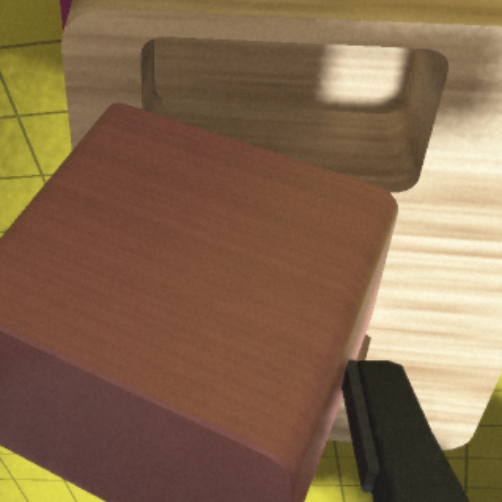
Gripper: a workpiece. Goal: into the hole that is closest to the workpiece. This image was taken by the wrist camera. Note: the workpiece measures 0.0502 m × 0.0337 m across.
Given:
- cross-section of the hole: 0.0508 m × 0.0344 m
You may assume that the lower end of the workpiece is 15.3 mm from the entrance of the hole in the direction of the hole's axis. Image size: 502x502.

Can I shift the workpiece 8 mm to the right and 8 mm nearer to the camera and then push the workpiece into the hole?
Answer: Not yet. Swing the workpiece's back end 21° to the right and 3° further from the camera, pivoting on its leading end. Then make that move, and push it straight in.
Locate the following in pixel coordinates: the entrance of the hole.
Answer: (284, 119)
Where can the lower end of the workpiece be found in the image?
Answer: (238, 212)
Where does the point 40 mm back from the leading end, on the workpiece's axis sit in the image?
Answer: (130, 403)
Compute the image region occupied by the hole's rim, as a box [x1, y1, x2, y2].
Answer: [140, 35, 454, 194]
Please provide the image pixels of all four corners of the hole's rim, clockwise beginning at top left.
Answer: (140, 35), (454, 50), (414, 194), (144, 176)
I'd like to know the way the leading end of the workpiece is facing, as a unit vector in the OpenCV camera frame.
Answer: [0.47, -0.56, 0.68]
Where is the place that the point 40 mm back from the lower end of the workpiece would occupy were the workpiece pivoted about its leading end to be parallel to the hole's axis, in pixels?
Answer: (232, 436)
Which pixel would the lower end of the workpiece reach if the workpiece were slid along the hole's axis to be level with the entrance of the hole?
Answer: (240, 149)
